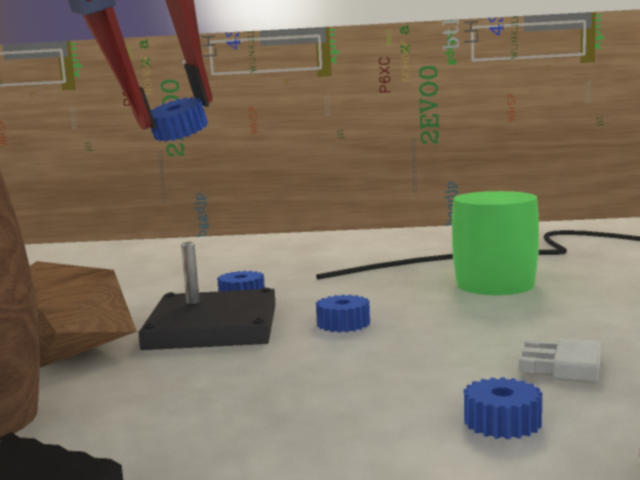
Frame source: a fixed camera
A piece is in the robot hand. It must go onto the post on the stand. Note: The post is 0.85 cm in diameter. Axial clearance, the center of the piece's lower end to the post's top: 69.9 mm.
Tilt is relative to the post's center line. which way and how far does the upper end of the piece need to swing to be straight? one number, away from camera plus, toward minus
+14°
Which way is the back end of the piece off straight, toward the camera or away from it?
Toward the camera, by 14°.
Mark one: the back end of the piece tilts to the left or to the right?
left
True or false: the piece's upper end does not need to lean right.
false
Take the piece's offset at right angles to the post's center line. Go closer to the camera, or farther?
Farther.
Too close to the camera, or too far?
Too close.
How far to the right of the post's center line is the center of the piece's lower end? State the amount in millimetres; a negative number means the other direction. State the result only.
2.0
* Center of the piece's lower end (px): [181, 130]
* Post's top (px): [187, 242]
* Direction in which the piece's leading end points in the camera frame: [0.22, 0.86, 0.46]
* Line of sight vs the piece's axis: 73°
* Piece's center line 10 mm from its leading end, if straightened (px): [179, 112]
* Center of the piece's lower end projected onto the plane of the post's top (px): [191, 246]
